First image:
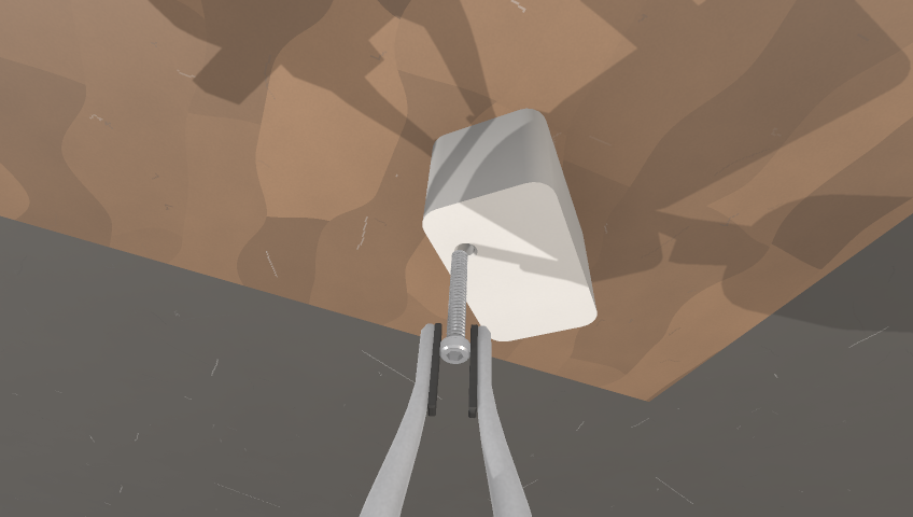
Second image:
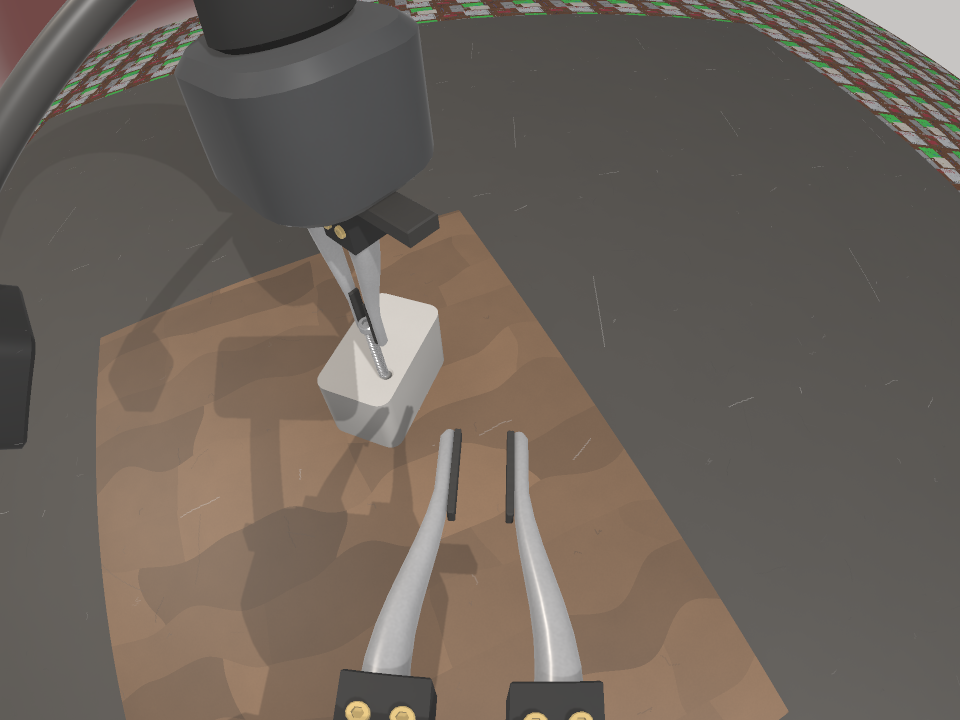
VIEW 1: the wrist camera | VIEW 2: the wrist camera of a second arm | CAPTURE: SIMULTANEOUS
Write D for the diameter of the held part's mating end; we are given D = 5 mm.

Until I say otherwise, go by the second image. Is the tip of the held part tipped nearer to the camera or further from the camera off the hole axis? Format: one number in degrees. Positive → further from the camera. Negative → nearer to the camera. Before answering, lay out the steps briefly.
If it were straight, the held part would be seen about 38° from end-on
It's seen about 38° from end-on
Its back end leans 38 - 38 = 0°
Answer: 0
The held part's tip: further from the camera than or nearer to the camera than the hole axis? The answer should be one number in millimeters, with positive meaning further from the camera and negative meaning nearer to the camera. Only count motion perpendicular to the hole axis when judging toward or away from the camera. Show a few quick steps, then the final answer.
The second image: tip at (383, 373), hole at (386, 373)
The first image: tip at (459, 255), hole at (465, 251)
Let g be the gap along the axis, d the offset away from the second image's camera, and s the offset to the right in the second image
s ≈ -1.1 mm
In the second image it looks 0.4 mm out along the axis: 0.62 g + 0.79 d = 0.4
In the first image it looks -1.8 mm across the axis (right is positive): 0.89 d - 0.46 s = -1.8
Solving: g = 3.9 mm, d = -2.6 mm
Answer: -2.6
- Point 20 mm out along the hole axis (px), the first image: (463, 301)
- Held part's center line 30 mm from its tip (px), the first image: (455, 333)
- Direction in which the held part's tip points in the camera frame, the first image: [0.04, -0.68, 0.73]
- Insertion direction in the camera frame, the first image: [0.05, -0.71, 0.70]
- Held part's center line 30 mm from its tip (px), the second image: (370, 333)
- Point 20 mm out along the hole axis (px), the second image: (379, 347)
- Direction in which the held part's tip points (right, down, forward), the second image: [0.05, 0.59, 0.80]
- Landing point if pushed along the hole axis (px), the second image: (385, 378)
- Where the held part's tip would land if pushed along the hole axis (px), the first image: (460, 246)
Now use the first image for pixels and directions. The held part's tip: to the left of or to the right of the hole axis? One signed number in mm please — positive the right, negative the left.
-1.8
